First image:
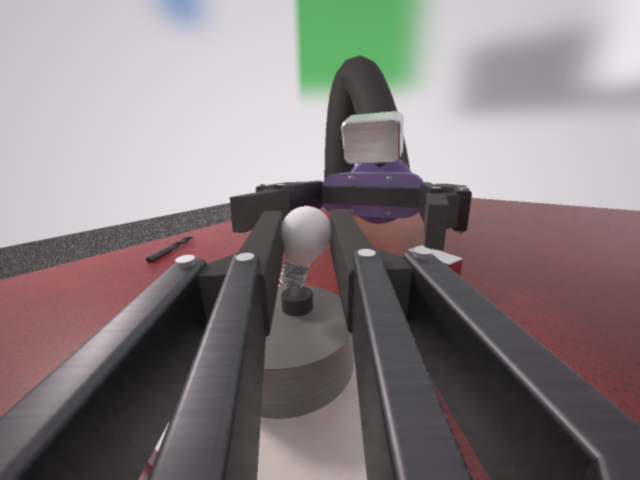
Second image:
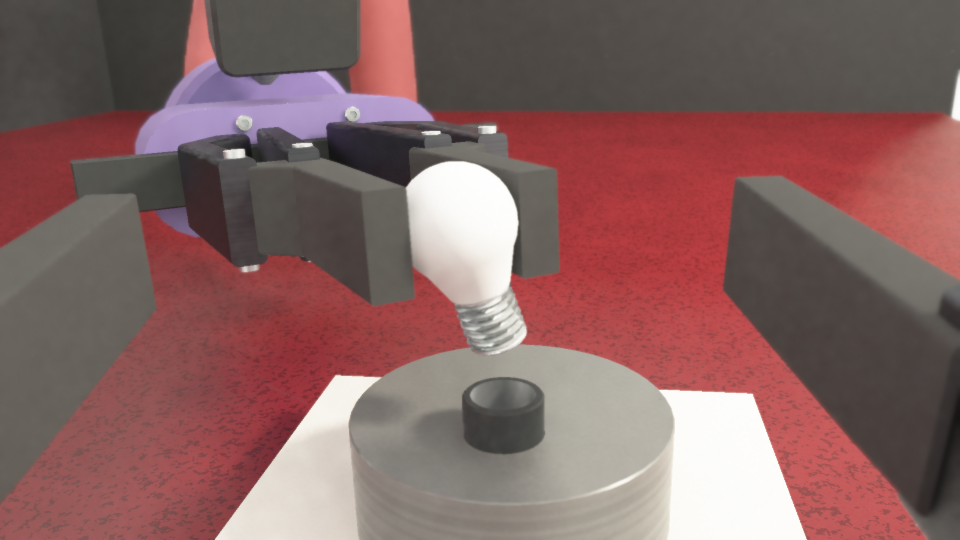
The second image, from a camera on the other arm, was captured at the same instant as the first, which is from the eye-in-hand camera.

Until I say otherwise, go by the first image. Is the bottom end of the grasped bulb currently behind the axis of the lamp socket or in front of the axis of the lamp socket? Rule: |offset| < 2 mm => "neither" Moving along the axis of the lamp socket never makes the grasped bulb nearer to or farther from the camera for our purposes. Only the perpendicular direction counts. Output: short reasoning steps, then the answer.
The first image: lower end at [291, 282], lamp socket at [296, 293]
The second image: lower end at [498, 339], lamp socket at [503, 394]
Let g be the gap along the axis, d the offset away from the first image's camera, and s the offset to the right in the first image
s ≈ -2.3 mm
In the first image it looks 5.1 mm out along the axis: 0.87 g + 0.49 d = 5.1
In the second image it looks 10.5 mm out along the axis: 0.89 g - 0.4 d - 0.23 s = 10.5
Solving: g = 8.8 mm, d = -5.3 mm
Answer: In front

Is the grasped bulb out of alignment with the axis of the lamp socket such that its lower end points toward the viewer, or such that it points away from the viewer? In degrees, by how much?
Away, 2°

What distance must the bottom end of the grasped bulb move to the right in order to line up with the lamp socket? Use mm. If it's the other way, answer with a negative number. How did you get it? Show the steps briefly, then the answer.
Lower end at [291, 282], lamp socket at [296, 293]
Gap along the axis ≈ 8.8 mm
Pushed straight in, it lands at [292, 298]
Its miss has a component of 4.8 px to the left
Scale that way ≈ 2.06 px/mm
Offset = 4.8 / 2.06 = 2.3 mm
Answer: 2.3
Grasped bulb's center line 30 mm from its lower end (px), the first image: [309, 223]
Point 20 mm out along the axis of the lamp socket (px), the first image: [295, 255]
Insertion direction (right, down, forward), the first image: [0.02, 0.95, 0.32]
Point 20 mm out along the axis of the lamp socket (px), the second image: [501, 296]
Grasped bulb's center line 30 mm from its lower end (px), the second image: [448, 202]
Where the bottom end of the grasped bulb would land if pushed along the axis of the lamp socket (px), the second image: [499, 380]

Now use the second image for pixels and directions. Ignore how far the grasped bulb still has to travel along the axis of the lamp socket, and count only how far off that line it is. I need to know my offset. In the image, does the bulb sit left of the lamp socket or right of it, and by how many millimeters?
Left of it, 0.6 mm

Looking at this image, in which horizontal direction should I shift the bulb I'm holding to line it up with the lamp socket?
To the right.
